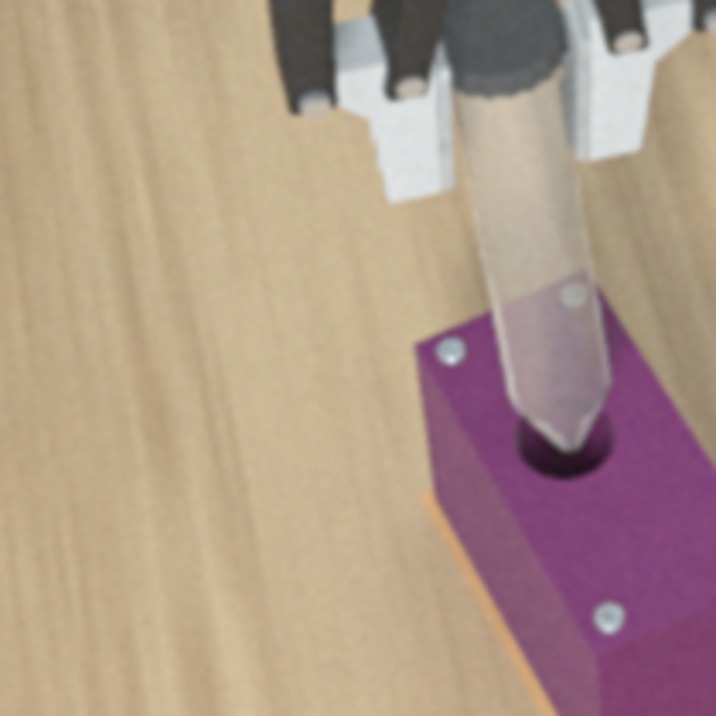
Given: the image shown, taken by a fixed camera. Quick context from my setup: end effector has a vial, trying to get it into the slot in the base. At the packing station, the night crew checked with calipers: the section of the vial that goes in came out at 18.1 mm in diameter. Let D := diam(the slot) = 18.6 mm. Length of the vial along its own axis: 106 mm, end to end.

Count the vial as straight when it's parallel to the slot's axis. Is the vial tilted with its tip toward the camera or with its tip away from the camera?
It's tilted 4° with its tip toward the camera.

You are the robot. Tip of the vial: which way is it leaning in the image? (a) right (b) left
a

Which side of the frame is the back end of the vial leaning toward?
Left

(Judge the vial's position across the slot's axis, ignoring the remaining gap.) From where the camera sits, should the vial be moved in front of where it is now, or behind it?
behind
